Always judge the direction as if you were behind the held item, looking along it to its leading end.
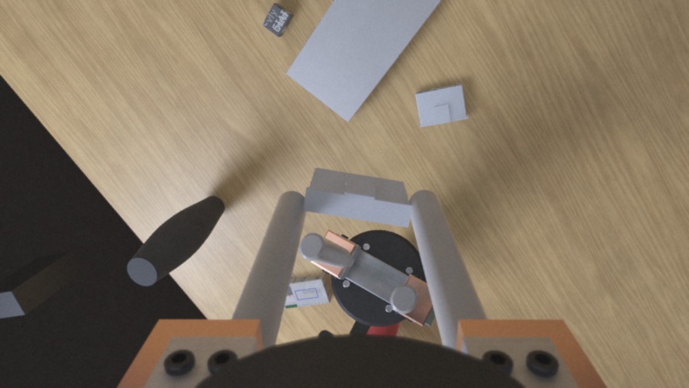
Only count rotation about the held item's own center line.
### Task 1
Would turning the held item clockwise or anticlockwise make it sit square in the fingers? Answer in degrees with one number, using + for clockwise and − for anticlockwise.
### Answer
-10.0
